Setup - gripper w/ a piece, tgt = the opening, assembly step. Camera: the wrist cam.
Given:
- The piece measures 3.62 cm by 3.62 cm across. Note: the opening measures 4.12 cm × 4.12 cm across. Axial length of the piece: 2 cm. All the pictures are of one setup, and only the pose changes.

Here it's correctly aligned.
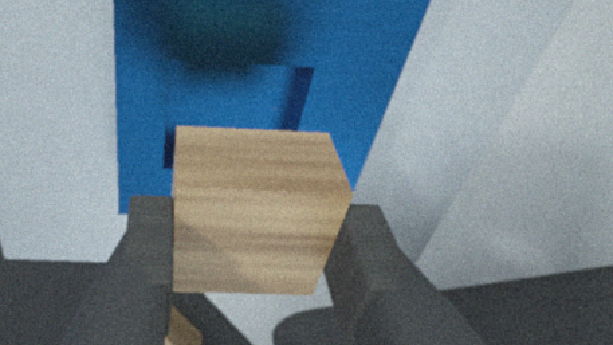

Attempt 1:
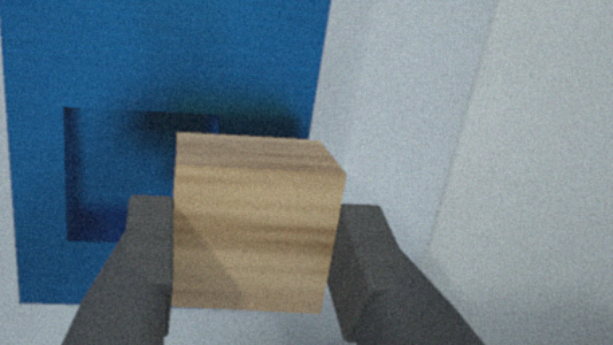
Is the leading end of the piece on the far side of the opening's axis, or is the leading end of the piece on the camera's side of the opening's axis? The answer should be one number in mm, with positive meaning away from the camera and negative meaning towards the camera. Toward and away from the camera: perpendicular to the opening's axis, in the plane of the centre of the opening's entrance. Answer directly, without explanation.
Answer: +4.1
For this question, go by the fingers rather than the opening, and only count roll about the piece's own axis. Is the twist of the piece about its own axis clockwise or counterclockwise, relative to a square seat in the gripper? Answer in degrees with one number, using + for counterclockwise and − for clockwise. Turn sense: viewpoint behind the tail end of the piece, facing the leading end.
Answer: 0.0
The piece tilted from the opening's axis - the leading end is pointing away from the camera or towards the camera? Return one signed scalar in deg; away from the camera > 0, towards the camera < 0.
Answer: +1.6

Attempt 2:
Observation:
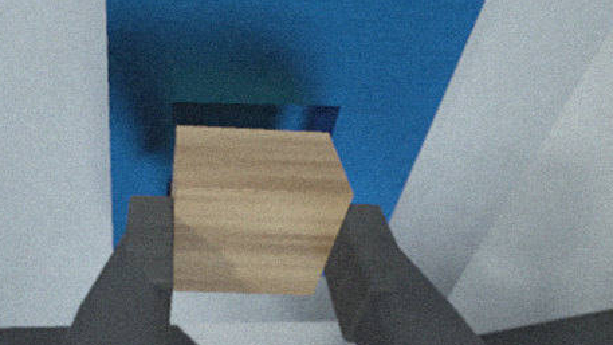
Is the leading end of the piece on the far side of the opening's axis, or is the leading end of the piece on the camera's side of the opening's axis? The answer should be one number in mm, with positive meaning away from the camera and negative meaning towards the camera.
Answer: +1.3
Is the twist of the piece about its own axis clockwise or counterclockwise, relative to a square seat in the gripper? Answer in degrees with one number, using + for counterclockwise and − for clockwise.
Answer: 0.0
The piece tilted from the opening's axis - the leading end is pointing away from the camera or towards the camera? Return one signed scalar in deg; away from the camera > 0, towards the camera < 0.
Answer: -2.5

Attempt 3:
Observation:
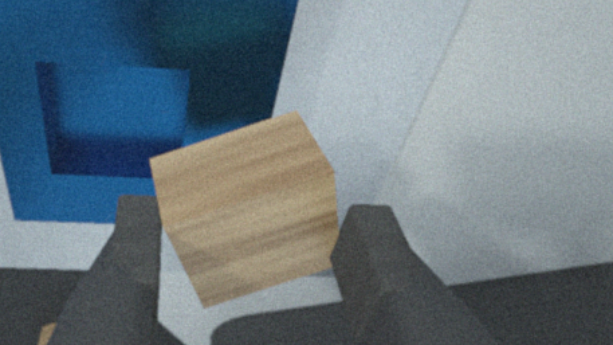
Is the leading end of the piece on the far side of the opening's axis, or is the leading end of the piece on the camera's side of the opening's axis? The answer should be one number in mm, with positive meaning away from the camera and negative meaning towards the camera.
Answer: +0.9
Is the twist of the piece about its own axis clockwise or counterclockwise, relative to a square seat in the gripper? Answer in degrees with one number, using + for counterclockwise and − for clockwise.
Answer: +19.1
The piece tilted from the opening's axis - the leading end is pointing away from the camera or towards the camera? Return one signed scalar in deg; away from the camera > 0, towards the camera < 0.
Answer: -1.6

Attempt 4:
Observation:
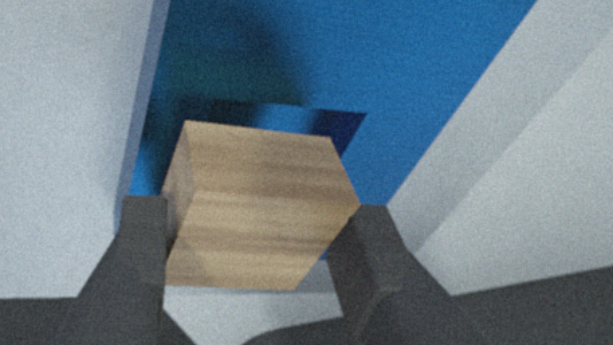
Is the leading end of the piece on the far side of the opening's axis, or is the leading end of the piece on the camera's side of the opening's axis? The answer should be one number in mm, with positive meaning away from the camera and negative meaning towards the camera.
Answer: -4.2
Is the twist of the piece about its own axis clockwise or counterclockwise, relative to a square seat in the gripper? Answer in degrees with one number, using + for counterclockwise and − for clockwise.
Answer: -10.2
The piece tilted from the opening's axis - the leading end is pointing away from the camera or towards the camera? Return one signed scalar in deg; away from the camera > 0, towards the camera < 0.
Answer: -1.5

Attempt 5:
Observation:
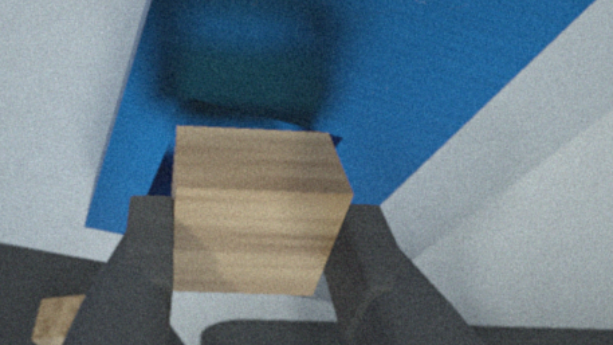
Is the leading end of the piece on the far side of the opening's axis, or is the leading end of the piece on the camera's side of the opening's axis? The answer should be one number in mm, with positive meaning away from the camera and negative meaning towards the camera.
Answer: -2.2
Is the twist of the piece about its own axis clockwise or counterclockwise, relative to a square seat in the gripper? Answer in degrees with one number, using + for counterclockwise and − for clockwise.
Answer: 0.0
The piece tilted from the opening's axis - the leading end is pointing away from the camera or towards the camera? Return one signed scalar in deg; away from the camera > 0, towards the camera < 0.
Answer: +6.7

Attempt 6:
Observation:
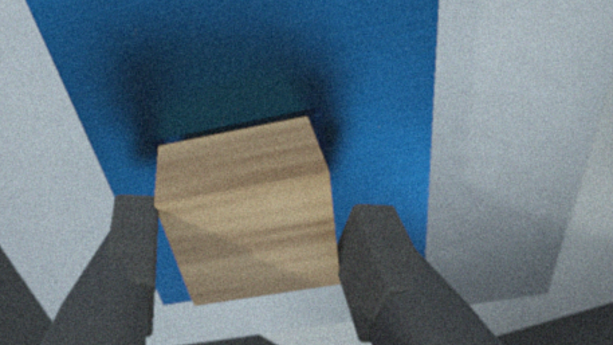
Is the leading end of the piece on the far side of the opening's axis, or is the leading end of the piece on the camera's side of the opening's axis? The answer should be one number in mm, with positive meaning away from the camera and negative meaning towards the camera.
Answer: -0.5
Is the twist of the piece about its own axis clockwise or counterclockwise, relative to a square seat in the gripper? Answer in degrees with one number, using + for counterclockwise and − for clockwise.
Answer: +18.0
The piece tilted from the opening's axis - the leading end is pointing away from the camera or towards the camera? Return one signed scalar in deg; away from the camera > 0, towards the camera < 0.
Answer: 0.0

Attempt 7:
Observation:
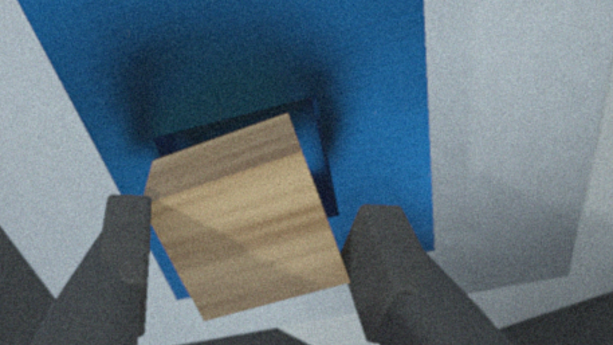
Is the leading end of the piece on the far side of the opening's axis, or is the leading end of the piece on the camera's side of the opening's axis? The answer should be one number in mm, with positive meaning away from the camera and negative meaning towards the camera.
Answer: +2.1
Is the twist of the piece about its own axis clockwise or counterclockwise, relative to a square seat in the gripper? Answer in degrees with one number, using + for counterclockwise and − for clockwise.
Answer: +27.1
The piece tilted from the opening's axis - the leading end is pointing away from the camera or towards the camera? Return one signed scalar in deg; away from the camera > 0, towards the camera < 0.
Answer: +10.1
